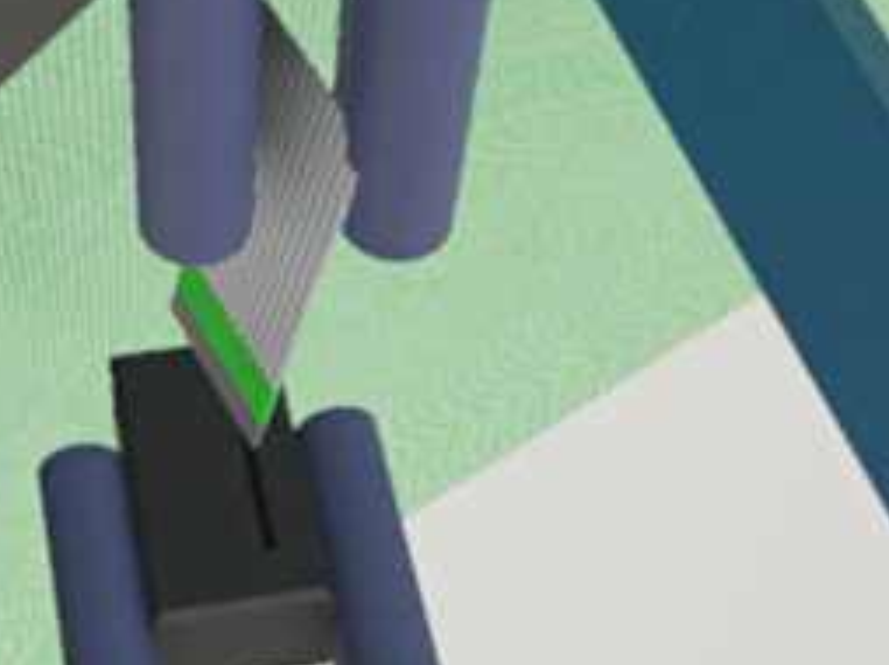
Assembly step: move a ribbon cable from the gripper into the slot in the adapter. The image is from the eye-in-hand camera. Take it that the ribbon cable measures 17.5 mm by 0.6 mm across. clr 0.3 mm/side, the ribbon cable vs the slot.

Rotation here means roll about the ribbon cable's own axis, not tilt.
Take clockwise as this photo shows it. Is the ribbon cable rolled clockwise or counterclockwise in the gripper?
Counterclockwise
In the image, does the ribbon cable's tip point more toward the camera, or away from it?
Away
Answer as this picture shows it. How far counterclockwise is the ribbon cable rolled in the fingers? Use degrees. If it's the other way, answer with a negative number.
+27
